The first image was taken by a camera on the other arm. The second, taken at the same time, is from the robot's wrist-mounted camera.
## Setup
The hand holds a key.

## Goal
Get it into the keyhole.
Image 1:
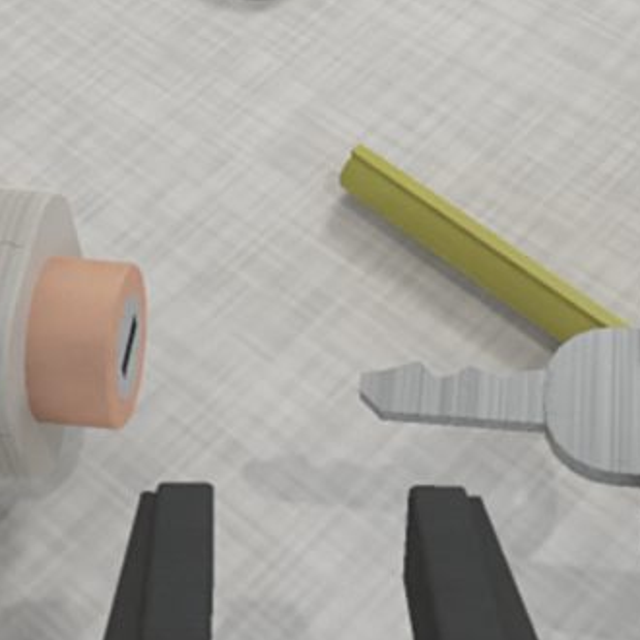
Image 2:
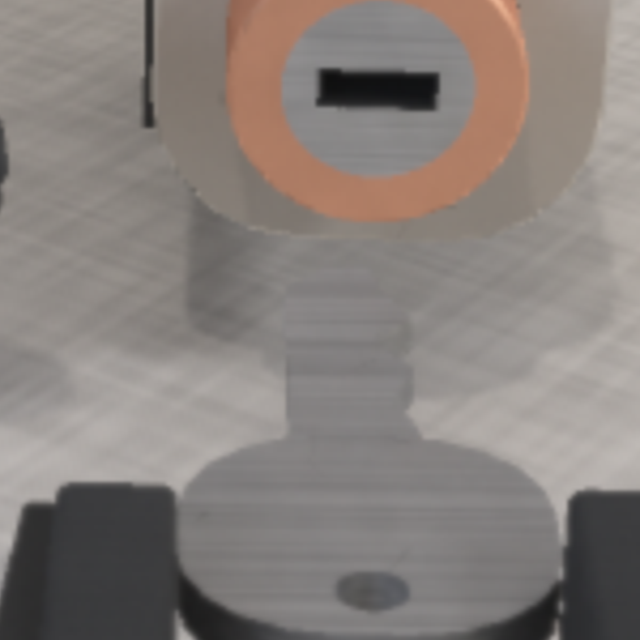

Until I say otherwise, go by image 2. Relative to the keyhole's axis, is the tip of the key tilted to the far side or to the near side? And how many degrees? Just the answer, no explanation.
1 degree to the far side
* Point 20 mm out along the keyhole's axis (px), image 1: [279, 359]
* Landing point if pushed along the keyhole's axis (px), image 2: [335, 85]
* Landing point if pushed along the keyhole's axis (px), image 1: [124, 364]
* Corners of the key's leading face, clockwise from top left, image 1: [361, 372], [361, 382], [359, 399], [359, 389]
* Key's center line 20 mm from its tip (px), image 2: [358, 437]
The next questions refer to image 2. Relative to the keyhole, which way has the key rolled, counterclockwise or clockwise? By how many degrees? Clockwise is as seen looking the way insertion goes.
1 degree counterclockwise
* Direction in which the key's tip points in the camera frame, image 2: [0.02, -0.41, 0.91]
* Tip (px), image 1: [360, 385]
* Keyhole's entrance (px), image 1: [129, 346]
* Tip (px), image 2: [348, 284]
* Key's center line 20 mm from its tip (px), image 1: [520, 397]
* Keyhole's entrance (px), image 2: [377, 89]
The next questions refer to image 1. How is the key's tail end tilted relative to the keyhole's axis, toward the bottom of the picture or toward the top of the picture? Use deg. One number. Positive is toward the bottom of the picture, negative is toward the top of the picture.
-1
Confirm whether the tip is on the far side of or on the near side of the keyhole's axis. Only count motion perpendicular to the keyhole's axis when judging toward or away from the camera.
Near side
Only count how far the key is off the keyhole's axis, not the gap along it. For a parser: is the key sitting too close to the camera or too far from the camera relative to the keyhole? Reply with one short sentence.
It is too close to the camera.
